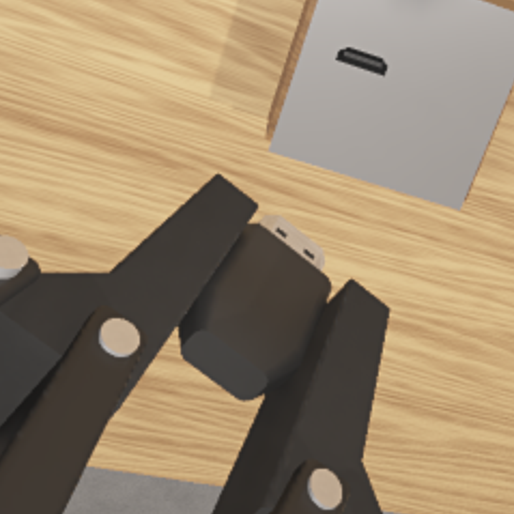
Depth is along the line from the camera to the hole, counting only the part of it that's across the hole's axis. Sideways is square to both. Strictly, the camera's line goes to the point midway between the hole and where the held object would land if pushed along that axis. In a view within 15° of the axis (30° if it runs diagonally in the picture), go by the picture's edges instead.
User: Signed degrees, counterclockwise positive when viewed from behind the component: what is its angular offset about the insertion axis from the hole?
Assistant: -21
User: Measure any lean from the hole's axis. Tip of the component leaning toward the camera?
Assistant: No
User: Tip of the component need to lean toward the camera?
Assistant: Yes
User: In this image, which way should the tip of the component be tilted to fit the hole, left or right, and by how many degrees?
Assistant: Left, 5 degrees
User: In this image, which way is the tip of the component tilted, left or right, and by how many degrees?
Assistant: Right, 5 degrees
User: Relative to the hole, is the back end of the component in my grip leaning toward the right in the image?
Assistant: No
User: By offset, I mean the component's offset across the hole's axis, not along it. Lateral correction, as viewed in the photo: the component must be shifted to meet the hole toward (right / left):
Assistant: Right
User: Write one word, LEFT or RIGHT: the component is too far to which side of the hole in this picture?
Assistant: LEFT
